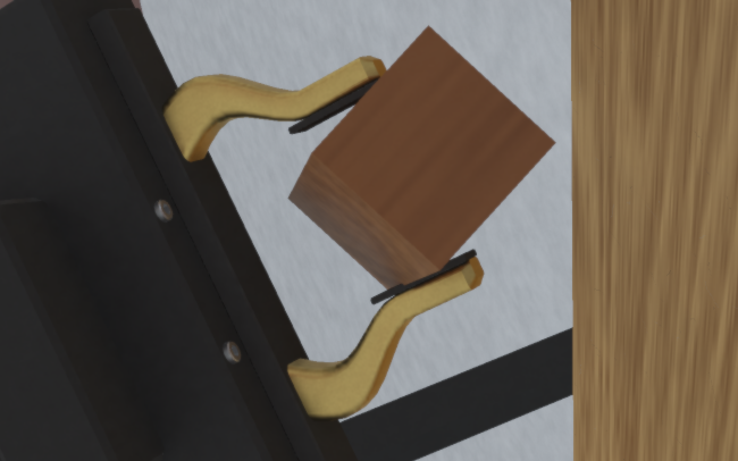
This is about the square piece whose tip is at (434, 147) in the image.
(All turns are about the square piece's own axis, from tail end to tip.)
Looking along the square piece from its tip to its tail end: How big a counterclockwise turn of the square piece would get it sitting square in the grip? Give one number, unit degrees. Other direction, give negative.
-21.8
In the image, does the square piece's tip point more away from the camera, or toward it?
toward
